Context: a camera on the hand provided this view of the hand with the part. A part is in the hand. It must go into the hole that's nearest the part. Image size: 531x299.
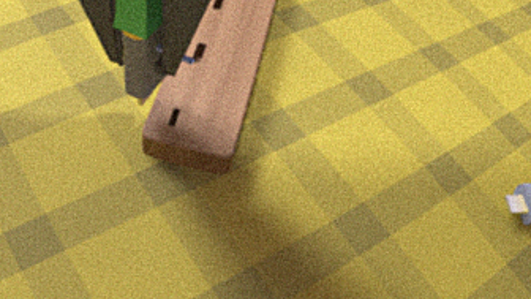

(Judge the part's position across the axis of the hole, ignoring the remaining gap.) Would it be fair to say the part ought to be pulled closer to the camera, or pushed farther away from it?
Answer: pulled
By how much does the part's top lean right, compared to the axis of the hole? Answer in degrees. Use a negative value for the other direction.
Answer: -1
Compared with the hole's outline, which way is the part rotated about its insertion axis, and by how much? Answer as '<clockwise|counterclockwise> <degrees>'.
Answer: clockwise 15
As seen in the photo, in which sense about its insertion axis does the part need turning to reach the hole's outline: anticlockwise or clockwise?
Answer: anticlockwise
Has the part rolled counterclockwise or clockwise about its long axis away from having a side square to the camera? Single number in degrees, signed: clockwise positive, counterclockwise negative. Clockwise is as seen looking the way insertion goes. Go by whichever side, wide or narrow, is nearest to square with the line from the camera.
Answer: 33
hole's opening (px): (174, 117)
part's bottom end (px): (145, 98)
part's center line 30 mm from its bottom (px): (145, 12)
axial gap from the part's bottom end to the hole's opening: 5.2 mm
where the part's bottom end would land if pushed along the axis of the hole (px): (145, 111)
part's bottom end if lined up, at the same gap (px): (175, 104)
